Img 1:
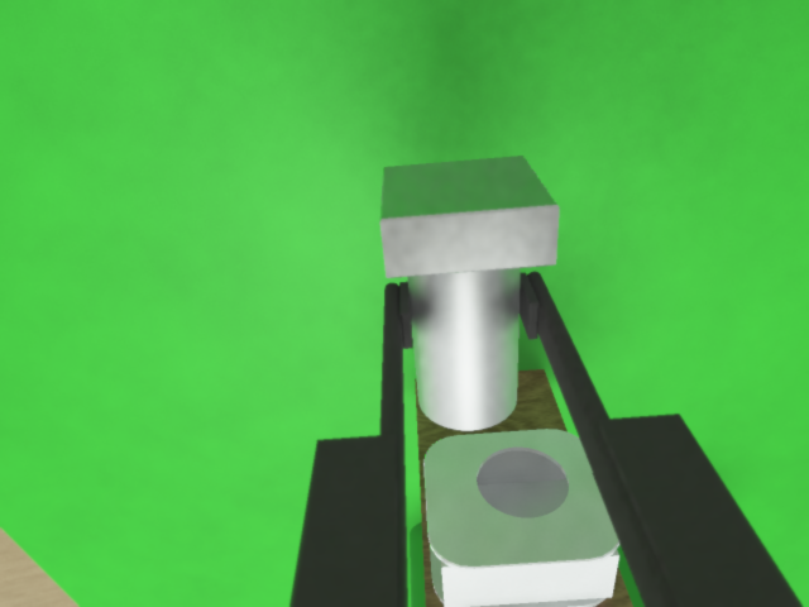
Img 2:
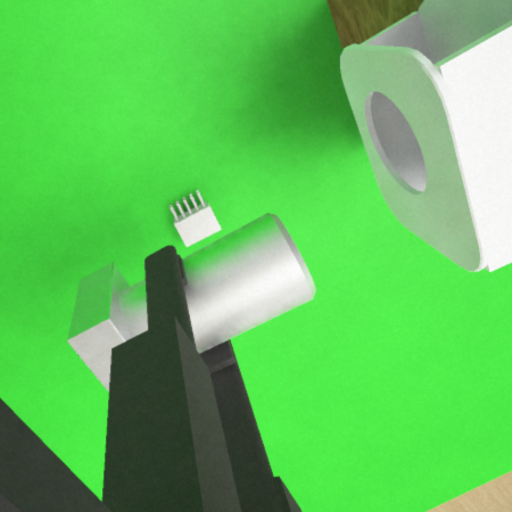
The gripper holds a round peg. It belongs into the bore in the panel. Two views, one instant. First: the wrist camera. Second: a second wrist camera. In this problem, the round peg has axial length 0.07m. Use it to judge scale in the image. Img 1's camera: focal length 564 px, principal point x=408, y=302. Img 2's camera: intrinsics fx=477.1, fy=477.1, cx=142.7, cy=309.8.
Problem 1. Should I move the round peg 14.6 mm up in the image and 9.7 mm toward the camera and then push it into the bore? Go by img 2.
Yes. It's already straight, so go ahead.
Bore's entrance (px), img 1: x=522, y=480
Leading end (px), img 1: x=467, y=400
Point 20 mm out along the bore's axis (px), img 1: x=523, y=436
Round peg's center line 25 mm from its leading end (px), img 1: x=465, y=333
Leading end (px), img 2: x=295, y=253
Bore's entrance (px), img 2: x=393, y=144
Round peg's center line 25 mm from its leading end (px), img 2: x=222, y=290
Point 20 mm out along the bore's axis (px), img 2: x=323, y=182
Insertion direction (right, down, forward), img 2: [0.86, -0.45, -0.24]
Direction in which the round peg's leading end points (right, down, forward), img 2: [0.86, -0.45, -0.24]
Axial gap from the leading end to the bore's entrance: 34.7 mm
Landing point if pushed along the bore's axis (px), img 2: x=407, y=196
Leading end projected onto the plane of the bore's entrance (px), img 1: x=469, y=478
